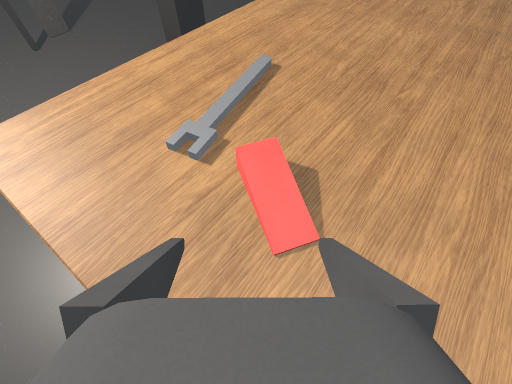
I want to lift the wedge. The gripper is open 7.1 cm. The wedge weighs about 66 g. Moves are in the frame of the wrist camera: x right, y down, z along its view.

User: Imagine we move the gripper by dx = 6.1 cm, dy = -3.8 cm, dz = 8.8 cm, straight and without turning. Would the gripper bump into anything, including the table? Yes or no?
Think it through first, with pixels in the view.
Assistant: Path of the gripper's tip: (251, 242) to (323, 179)
Height above the table: 8.1 cm to 3.1 cm
Nothing is in the way.
Answer: No

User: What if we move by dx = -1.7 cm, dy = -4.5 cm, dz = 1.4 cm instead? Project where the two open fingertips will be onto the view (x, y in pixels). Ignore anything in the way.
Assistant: (162, 160) and (284, 161)

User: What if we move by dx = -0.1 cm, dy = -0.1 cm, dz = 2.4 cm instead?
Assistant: (194, 233) and (307, 233)

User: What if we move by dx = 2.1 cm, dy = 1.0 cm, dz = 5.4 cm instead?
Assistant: (233, 241) and (328, 241)

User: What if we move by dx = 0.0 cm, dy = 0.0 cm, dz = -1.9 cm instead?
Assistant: (172, 251) and (328, 250)
